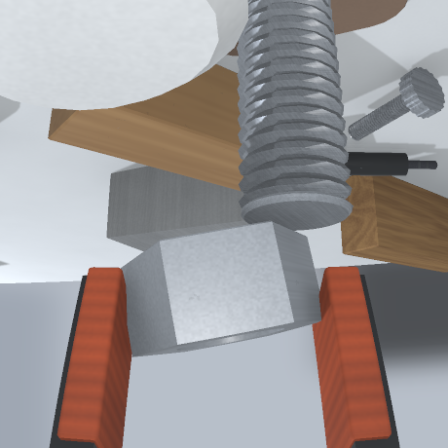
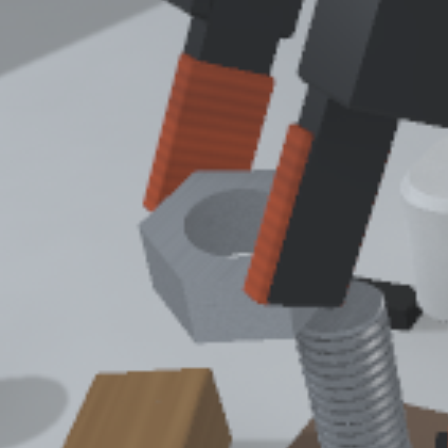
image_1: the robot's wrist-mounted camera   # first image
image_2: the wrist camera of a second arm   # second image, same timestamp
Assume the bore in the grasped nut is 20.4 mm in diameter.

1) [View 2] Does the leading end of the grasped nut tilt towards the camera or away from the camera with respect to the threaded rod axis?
away

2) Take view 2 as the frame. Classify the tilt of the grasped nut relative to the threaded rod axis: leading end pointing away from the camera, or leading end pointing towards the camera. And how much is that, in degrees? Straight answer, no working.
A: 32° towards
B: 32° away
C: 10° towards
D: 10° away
D

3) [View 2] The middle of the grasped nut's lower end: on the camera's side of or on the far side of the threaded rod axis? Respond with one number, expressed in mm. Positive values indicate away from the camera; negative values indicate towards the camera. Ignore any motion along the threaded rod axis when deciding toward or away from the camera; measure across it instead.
9

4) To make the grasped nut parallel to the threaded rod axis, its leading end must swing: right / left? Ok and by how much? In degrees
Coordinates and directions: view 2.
right, 4°

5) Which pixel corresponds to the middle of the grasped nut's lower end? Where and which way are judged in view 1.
[213, 252]

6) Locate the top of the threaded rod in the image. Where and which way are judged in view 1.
[296, 217]

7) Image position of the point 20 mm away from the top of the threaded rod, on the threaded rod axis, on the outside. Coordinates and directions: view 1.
[300, 333]

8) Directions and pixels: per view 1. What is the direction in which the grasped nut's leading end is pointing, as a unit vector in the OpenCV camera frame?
[-0.19, -0.95, 0.26]

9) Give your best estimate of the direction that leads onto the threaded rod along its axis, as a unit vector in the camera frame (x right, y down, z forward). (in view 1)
[-0.01, -0.96, 0.27]

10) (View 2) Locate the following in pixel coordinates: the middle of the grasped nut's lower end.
[248, 285]

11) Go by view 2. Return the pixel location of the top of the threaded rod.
[337, 305]

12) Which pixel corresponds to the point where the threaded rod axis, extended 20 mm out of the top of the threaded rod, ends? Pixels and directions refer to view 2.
[320, 222]

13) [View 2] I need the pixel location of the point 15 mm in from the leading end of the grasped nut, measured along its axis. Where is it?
[239, 229]

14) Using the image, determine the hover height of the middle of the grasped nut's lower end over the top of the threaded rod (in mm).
4 mm

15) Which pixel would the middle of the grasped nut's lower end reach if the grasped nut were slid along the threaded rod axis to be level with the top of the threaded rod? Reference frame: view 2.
[252, 299]

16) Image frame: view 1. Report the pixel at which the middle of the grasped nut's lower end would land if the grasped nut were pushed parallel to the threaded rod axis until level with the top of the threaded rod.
[213, 234]

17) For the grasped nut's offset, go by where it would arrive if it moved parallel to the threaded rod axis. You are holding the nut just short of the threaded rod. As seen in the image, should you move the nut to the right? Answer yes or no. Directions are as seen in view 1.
Yes

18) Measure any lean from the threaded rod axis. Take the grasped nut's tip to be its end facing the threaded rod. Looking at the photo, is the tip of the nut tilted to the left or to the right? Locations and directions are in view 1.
To the left.

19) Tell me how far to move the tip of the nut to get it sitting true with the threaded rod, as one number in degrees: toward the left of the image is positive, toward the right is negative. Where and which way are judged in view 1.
-11°
